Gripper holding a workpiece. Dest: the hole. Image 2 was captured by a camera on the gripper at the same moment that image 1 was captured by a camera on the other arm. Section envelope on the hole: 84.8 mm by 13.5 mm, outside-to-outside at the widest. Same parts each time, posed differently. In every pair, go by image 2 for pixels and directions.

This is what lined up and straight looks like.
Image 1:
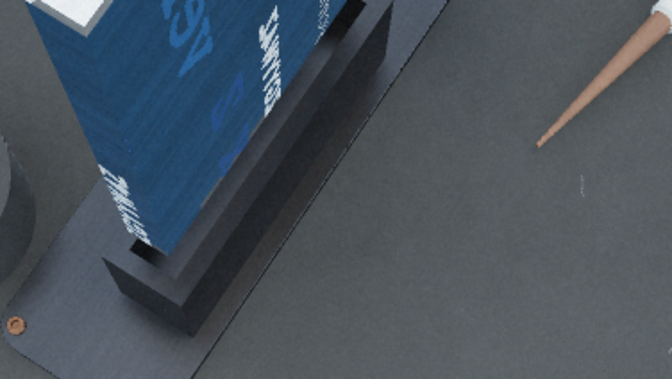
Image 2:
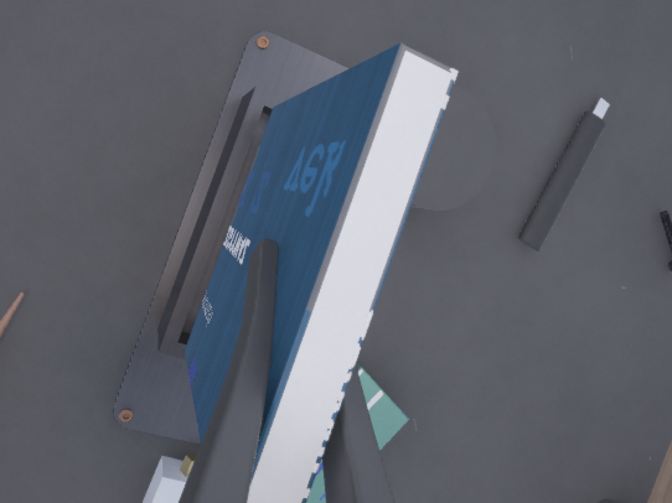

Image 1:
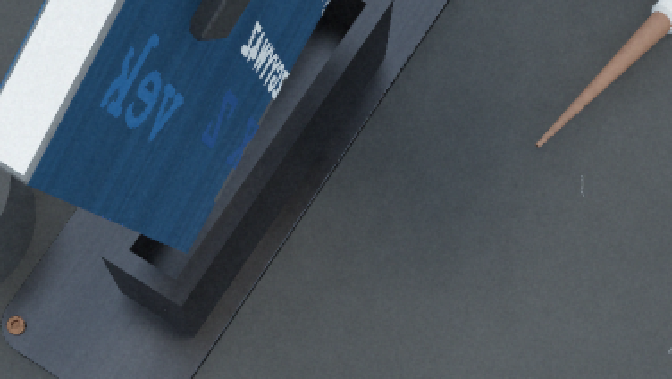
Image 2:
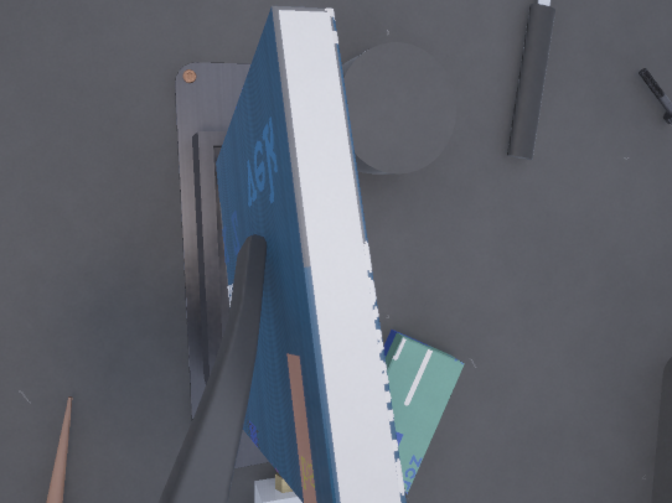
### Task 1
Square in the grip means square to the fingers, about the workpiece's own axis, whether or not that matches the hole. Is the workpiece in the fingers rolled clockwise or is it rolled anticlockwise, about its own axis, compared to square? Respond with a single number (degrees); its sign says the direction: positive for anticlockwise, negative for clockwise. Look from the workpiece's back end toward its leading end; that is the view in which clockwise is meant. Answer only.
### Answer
22.5
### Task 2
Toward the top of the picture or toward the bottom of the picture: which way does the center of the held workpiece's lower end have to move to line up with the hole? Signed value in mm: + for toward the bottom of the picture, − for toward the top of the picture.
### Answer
-3
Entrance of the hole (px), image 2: (238, 269)
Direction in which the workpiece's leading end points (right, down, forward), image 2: [-0.27, 0.22, 0.94]
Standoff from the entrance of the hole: 15 mm

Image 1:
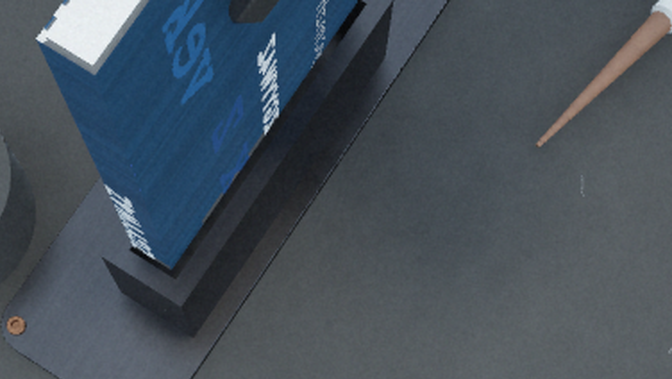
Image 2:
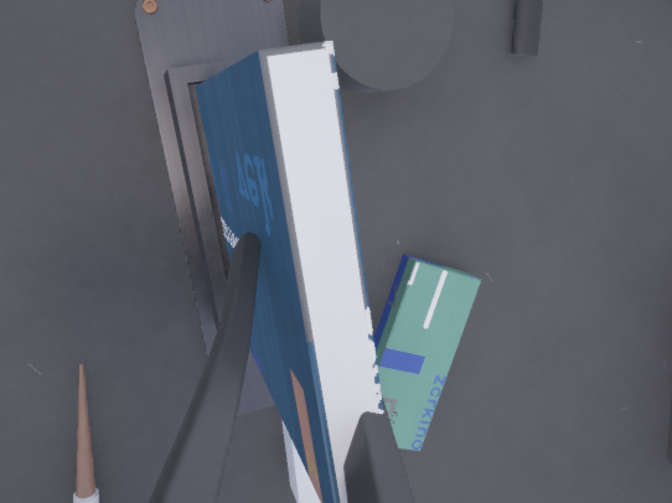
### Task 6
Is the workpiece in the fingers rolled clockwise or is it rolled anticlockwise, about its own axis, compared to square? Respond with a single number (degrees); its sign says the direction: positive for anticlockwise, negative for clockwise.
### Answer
31.3
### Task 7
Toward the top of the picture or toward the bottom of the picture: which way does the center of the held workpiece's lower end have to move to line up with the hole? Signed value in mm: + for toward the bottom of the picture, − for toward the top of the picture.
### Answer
0
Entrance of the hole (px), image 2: (235, 214)
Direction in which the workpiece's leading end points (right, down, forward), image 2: [-0.30, -0.16, 0.94]
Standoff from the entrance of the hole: 0 mm

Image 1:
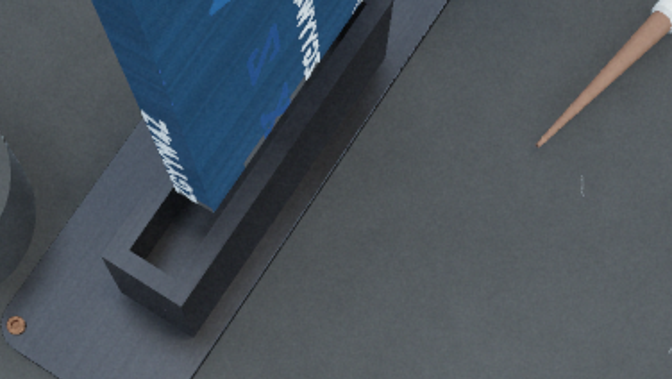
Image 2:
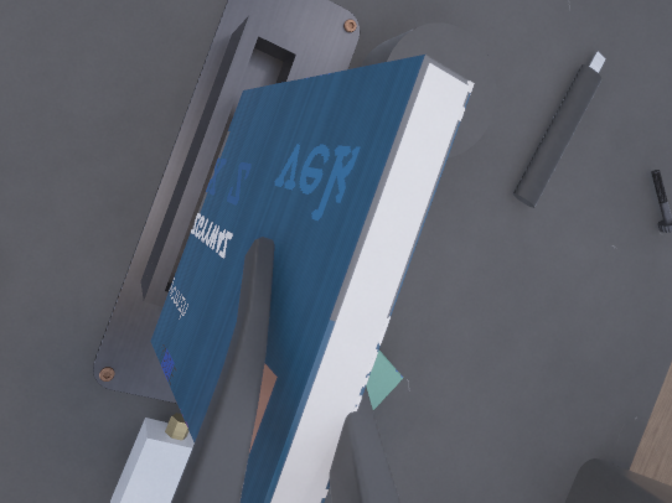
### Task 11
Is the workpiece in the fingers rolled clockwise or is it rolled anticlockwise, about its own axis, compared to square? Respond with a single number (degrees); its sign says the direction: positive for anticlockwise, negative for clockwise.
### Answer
-0.1
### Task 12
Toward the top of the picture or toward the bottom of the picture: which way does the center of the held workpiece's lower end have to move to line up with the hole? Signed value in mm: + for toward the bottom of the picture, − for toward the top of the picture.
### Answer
-16
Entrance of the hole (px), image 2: (231, 170)
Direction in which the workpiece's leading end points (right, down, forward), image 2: [-0.43, -0.13, 0.89]
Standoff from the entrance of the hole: 1 mm

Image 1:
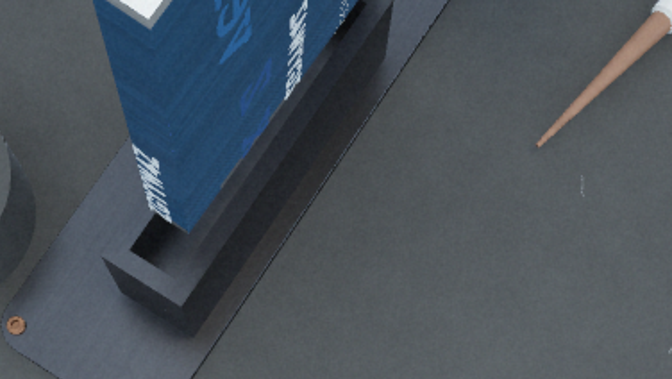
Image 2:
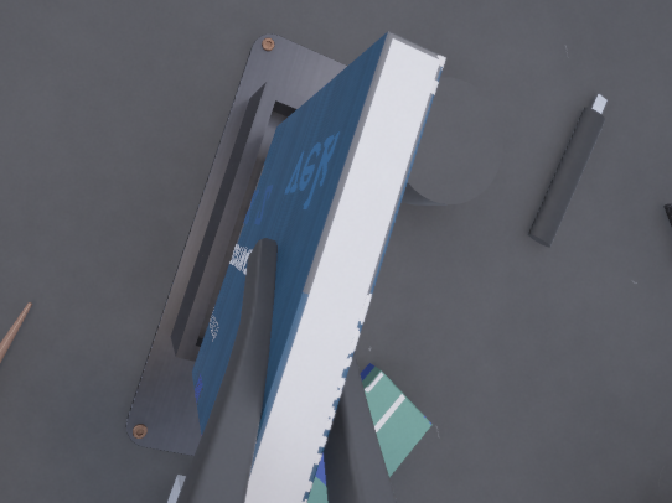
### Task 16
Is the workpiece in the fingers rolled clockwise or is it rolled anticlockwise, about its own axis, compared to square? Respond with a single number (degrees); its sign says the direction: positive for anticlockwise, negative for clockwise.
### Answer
0.0
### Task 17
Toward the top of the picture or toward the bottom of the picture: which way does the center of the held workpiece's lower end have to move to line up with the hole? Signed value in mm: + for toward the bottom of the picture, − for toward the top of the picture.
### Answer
-8
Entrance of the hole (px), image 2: (255, 226)
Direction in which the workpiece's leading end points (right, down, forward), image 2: [-0.26, 0.03, 0.97]
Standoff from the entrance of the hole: 5 mm
